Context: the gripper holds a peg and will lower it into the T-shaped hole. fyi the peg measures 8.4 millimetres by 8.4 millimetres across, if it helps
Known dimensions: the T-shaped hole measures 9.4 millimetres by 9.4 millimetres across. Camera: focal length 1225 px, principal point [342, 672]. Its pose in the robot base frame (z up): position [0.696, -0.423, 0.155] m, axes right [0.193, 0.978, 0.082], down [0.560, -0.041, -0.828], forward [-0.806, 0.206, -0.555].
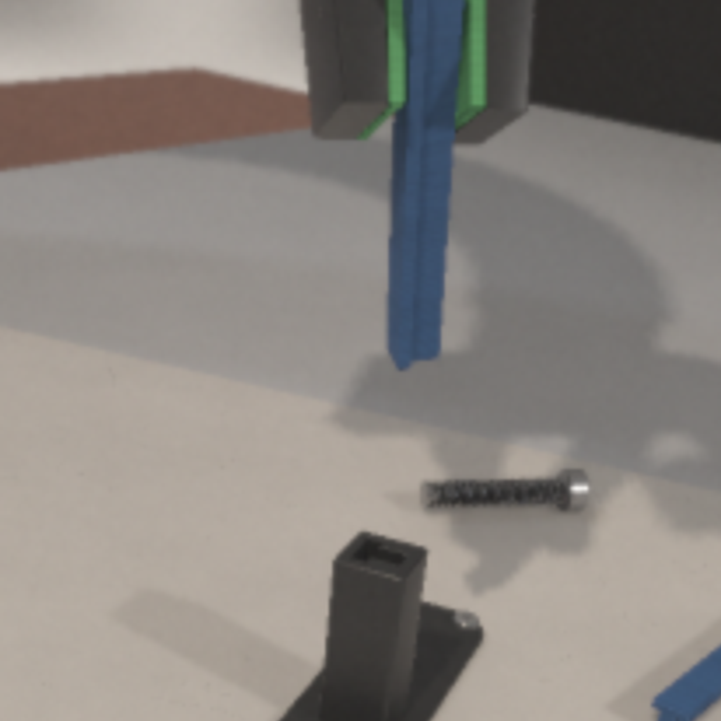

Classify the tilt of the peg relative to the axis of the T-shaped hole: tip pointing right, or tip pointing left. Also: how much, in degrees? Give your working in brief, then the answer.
Tip at [414, 357]
50 mm back along its center line: [428, 65]
If it were straight, that would be at [450, 50]
The difference has a component of 19.8 px left
At about 6.45 px/mm, that's 19.8 / 6.45 = 3.1 mm
Its back end leans asin(3.1 / 50) = 4° that way, so its tip points right
So: Right, 4 degrees
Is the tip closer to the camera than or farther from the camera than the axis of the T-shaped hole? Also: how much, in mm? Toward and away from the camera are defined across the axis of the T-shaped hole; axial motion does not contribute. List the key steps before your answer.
Tip at [414, 357], T-shaped hole at [381, 553]
Gap along the axis ≈ 38.8 mm
Pushed straight in, it lands at [391, 546]
Its miss has a component of 7.9 px farther from the camera
Scale that way ≈ 2.38 px/mm
Offset = 7.9 / 2.38 = 3.3 mm
So: Farther, 3.3 mm
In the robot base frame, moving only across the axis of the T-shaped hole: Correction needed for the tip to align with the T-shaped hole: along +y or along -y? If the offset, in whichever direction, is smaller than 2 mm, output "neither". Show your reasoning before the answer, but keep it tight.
Move right ≈ -1.9 mm, along [0.28, 0.96, 0.00]
Move farther from the camera ≈ -3.3 mm, along [-0.96, 0.28, 0.00]
y: -1.9 × 0.96 + -3.3 × 0.28 = -2.7 mm
So: -y
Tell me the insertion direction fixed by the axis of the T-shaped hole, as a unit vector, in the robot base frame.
[0.00, 0.00, -1.00]
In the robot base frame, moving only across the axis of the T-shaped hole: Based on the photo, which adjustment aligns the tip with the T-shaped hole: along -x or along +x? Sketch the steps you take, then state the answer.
Move right ≈ -1.9 mm, along [0.28, 0.96, 0.00]
Move farther from the camera ≈ -3.3 mm, along [-0.96, 0.28, 0.00]
x: -1.9 × 0.28 + -3.3 × -0.96 = 2.6 mm
So: +x
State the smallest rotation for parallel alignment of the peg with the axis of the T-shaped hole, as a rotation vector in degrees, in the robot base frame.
[-7, -10, 0]
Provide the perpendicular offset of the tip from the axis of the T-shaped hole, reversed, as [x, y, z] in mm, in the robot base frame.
[2.7, -2.7, 0.0]
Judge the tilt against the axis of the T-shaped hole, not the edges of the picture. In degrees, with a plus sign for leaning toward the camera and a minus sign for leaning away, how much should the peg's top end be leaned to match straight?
-12°
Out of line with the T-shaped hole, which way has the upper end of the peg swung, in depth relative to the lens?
Toward the lens
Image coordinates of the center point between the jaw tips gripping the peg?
[417, 125]
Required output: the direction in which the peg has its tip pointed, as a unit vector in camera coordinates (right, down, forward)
[0.00, 0.70, 0.71]
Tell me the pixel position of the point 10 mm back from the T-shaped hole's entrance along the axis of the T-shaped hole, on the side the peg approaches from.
[386, 507]
